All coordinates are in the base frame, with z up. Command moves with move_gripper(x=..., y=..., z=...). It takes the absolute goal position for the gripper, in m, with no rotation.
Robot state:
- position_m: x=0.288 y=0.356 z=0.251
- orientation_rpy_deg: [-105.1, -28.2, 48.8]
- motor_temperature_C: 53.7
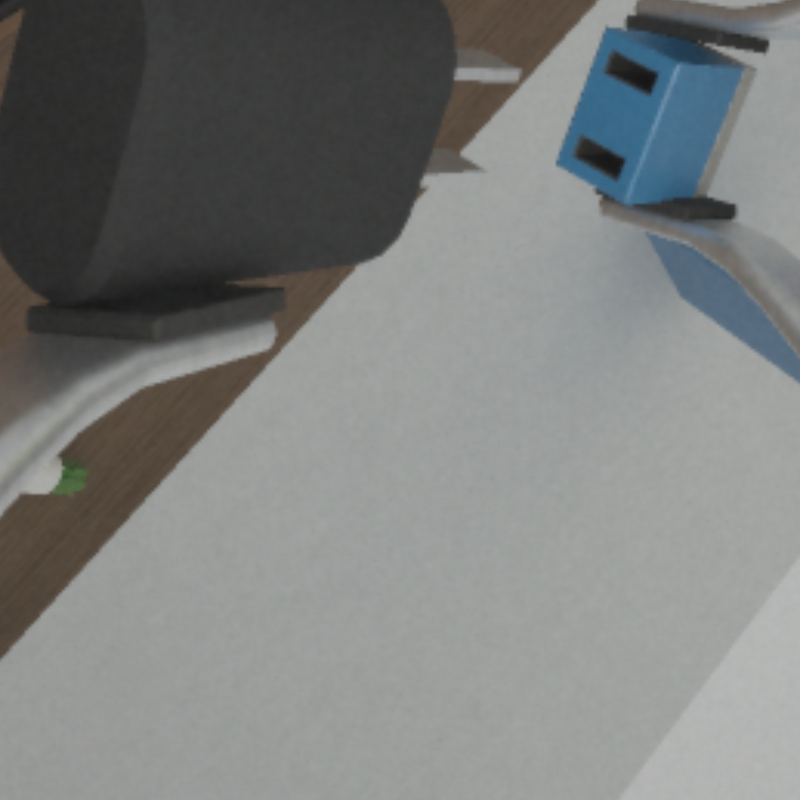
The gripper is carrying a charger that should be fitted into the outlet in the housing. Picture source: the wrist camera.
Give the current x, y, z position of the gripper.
x=0.288 y=0.356 z=0.251

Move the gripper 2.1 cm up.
move_gripper(x=0.288, y=0.356, z=0.272)
